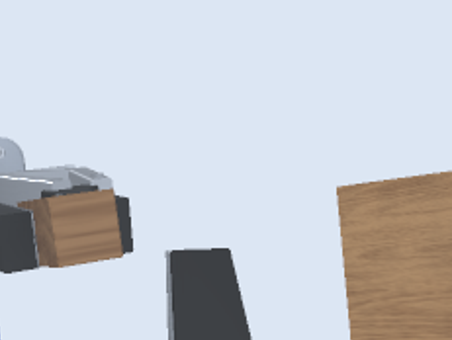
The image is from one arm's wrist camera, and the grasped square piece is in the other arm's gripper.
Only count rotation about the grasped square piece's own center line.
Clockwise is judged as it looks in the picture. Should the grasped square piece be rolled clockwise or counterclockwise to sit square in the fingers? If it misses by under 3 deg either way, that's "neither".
neither
